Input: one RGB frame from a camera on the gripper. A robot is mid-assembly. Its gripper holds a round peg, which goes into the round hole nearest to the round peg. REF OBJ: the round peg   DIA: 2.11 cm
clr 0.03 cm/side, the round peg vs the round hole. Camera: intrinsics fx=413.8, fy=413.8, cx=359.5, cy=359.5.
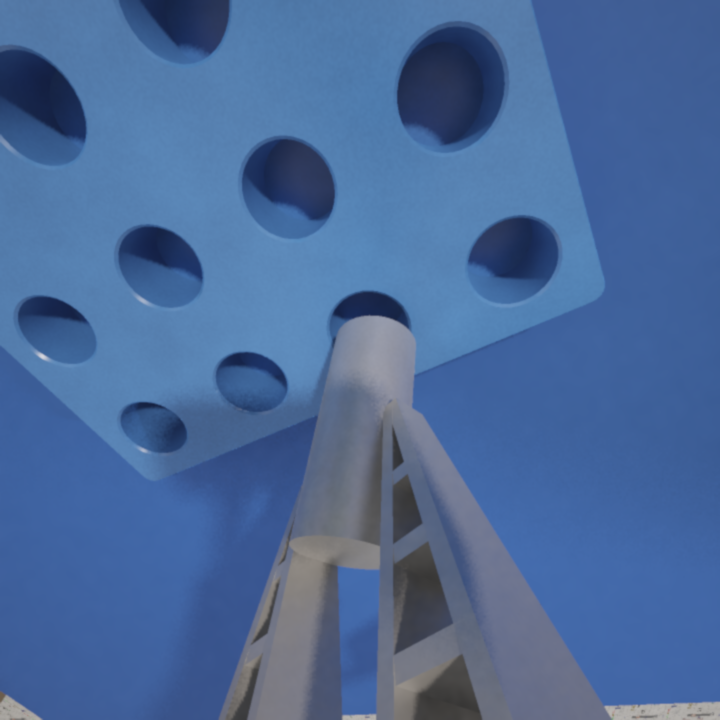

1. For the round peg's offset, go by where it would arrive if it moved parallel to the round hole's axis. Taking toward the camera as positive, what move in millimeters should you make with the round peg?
1.5 mm

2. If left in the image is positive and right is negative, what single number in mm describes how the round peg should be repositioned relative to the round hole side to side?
+2.1 mm

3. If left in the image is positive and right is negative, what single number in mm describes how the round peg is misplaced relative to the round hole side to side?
-2.1 mm

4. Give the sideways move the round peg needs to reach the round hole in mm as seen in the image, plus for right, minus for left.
-2.1 mm

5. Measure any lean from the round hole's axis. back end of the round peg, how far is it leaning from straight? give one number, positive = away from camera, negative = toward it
+20°

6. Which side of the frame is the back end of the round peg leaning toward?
Left
